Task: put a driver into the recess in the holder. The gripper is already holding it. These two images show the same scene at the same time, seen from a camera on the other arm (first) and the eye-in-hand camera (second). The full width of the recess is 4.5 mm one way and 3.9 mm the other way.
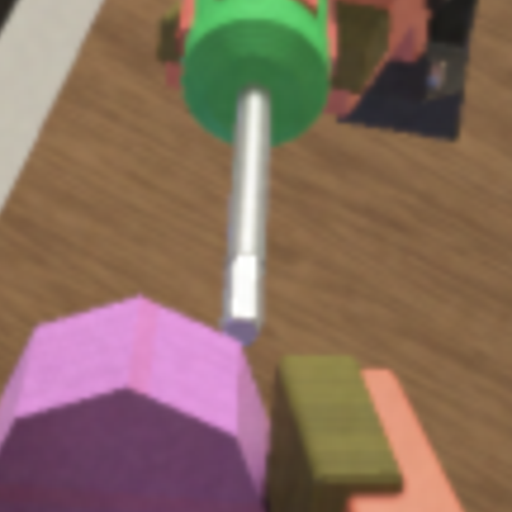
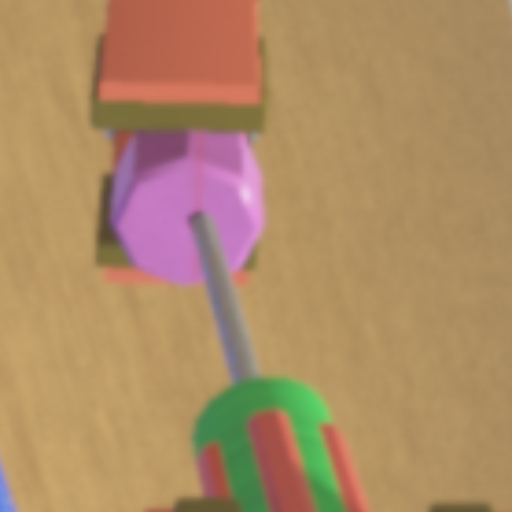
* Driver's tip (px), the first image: (241, 332)
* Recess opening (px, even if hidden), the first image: (141, 397)
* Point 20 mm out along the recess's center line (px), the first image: (154, 292)
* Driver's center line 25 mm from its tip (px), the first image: (249, 185)
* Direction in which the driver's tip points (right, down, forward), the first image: [-0.17, 0.60, -0.78]
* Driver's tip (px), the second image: (202, 223)
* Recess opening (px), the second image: (198, 224)
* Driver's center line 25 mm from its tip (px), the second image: (231, 325)
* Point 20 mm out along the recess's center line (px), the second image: (197, 300)
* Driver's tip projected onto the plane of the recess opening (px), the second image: (202, 178)
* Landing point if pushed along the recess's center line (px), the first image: (238, 401)
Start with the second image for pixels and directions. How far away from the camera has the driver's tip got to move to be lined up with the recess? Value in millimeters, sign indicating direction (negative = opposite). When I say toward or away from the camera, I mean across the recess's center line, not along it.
+8.1
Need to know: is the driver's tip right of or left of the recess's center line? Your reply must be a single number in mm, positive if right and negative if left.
+0.5
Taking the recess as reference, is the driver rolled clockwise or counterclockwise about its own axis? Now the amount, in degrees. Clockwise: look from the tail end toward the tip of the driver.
Hard to tell from this view: probably between 8° clockwise and 22° counterclockwise. A closer look or another angle would help.
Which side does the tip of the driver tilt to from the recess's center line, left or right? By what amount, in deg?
Left, 9°
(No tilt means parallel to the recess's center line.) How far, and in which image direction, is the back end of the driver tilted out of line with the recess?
9° to the right
